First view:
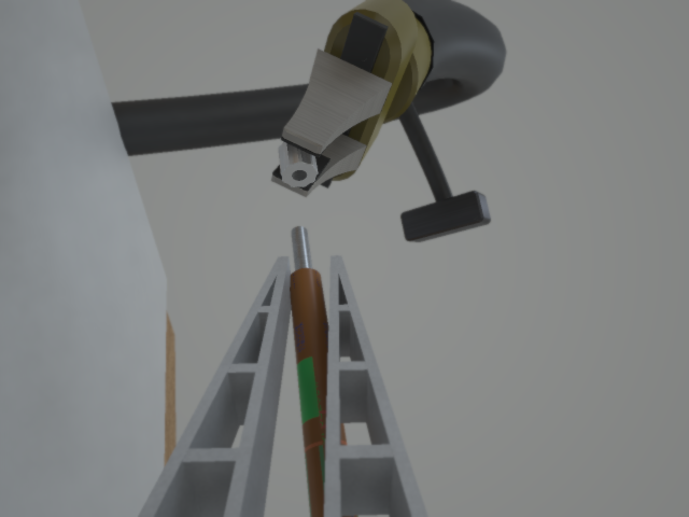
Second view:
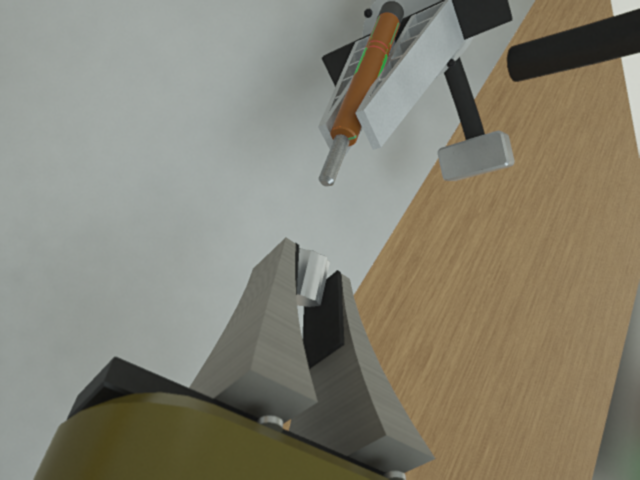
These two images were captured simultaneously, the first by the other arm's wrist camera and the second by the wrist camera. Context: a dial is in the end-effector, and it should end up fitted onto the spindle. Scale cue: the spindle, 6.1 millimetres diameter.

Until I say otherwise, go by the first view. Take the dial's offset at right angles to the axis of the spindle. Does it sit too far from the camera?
No.
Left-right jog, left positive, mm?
3 mm
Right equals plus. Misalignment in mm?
3 mm
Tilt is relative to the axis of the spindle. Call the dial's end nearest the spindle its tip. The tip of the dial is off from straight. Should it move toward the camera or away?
toward
